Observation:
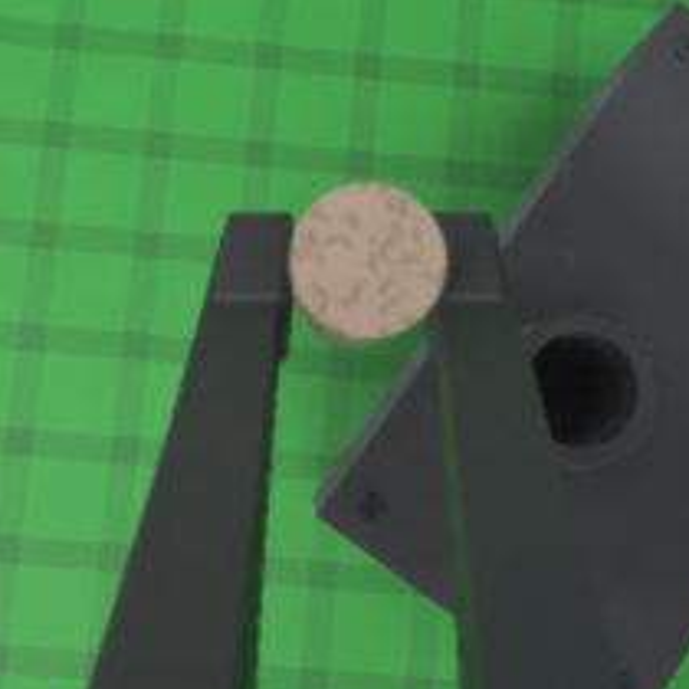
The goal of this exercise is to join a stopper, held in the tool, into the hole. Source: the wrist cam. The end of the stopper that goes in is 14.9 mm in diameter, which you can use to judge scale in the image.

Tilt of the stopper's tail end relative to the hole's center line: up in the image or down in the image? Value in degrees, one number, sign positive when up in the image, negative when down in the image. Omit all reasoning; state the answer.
1
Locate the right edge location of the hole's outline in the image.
(638, 389)
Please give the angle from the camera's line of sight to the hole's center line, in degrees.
13 degrees
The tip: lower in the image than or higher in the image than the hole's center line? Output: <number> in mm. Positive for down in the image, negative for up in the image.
-12
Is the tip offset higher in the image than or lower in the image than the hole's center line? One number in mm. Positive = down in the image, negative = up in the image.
-12
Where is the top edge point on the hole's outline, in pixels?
(580, 331)
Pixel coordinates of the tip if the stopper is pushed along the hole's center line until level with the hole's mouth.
(347, 300)
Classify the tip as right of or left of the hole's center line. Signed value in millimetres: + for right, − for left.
-31
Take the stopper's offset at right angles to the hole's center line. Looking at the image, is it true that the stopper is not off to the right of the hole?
Yes
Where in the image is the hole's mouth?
(581, 389)
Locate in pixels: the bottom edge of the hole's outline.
(583, 448)
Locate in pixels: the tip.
(348, 297)
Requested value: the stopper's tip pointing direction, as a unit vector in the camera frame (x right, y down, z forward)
[-0.07, 0.15, 0.99]
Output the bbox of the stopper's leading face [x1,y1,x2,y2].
[300, 249, 396, 344]
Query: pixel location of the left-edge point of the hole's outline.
(524, 389)
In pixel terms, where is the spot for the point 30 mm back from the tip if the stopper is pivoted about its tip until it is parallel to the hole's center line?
(360, 272)
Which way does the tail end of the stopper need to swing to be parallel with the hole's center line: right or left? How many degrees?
left, 1 degree
